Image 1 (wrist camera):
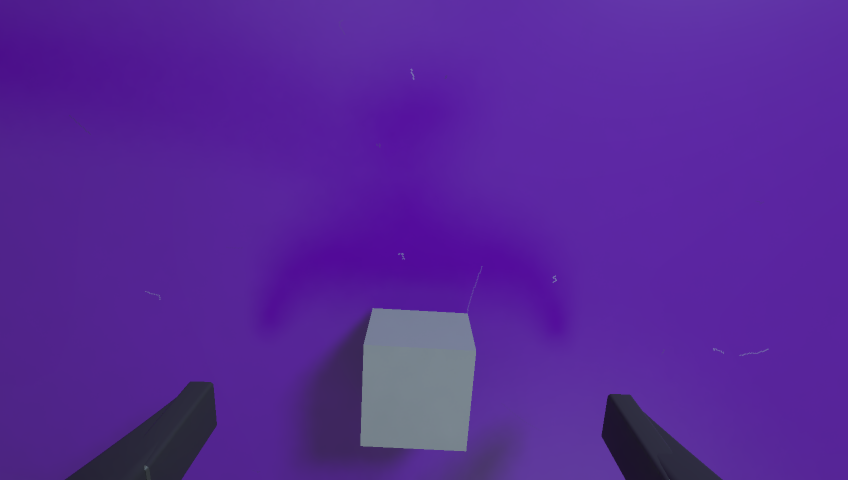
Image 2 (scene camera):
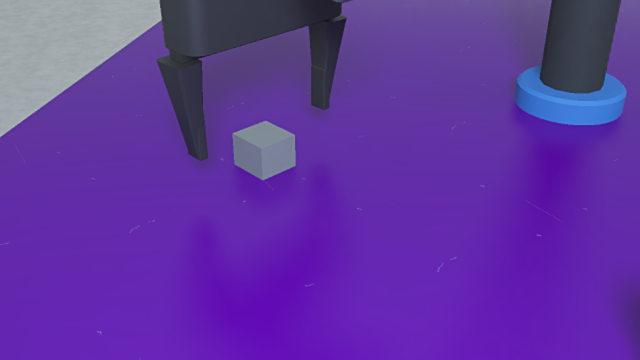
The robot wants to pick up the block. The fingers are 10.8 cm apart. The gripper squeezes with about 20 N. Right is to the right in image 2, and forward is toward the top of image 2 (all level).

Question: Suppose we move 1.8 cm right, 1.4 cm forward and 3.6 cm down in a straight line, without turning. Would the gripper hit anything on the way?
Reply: Yes.
